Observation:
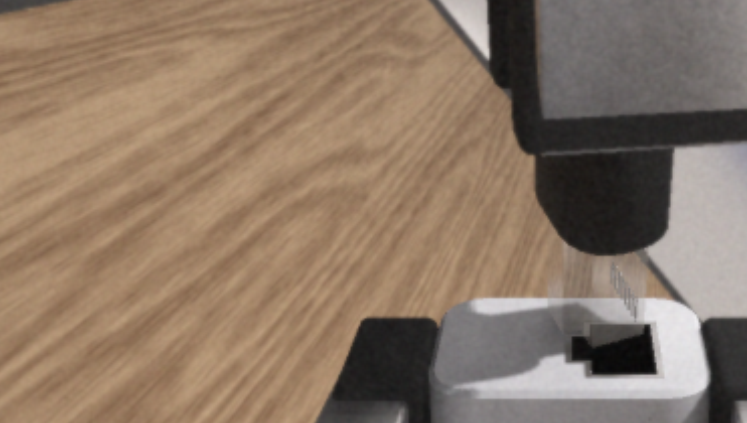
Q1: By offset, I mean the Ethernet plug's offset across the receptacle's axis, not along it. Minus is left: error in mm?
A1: -2.9 mm
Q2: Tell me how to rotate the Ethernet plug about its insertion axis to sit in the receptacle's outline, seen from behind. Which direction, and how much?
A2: Clockwise, 22 degrees
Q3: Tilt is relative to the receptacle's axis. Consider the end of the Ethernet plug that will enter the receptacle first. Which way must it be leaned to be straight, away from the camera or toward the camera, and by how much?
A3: Toward the camera, 15°
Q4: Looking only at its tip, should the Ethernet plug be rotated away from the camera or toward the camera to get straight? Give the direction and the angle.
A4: Toward the camera, 15°
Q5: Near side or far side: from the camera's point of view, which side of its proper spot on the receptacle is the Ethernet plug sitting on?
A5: Far side
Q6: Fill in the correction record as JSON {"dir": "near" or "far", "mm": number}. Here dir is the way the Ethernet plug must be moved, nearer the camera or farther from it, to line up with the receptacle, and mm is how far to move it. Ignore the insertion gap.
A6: {"dir": "near", "mm": 5.9}
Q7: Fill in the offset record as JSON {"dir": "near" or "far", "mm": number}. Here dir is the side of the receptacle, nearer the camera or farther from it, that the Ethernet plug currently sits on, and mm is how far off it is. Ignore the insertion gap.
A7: {"dir": "far", "mm": 5.9}
